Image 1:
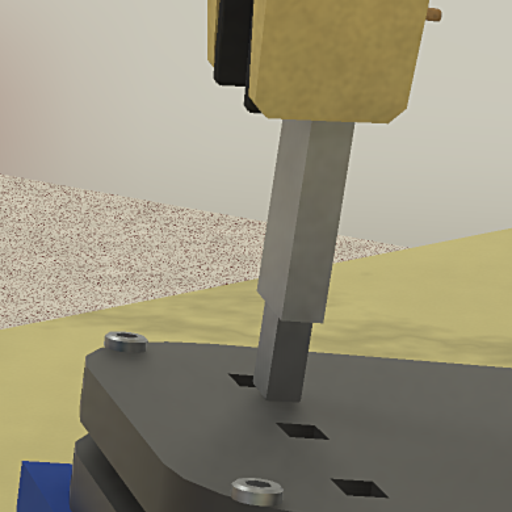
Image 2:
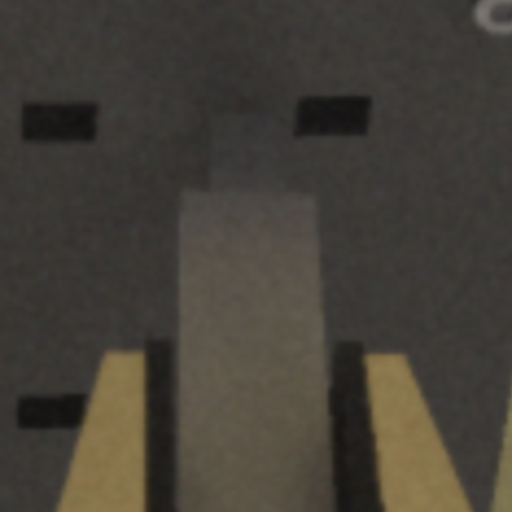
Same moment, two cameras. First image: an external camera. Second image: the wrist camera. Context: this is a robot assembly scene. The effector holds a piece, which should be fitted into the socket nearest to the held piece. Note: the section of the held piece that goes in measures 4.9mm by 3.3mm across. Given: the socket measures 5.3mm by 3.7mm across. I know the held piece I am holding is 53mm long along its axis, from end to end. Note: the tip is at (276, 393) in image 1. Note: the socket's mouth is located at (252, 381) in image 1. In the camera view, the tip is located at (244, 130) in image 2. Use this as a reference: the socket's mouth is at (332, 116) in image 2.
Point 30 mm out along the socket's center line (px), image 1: (294, 67)
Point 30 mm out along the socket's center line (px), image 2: (406, 455)
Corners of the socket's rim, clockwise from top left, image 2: (297, 97), (372, 95), (367, 135), (293, 136)
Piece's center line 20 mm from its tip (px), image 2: (250, 343)
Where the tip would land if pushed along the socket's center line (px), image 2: (244, 126)
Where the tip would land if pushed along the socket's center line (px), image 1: (275, 397)

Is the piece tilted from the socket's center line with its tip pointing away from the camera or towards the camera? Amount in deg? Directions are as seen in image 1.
Away, 5.6°

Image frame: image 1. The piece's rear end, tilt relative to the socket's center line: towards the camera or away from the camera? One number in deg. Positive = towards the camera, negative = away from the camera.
5.6

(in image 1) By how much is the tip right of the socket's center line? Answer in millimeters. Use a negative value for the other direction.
2

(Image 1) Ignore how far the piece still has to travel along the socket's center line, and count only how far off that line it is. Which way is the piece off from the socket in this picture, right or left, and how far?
Right, 2 mm

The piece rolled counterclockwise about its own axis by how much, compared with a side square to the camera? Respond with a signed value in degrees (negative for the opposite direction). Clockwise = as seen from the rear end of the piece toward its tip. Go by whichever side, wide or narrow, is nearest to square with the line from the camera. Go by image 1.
17.4

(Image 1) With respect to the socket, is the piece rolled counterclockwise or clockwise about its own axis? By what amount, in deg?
Counterclockwise, 1.8°

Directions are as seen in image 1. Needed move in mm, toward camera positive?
-6 mm

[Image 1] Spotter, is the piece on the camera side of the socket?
Yes
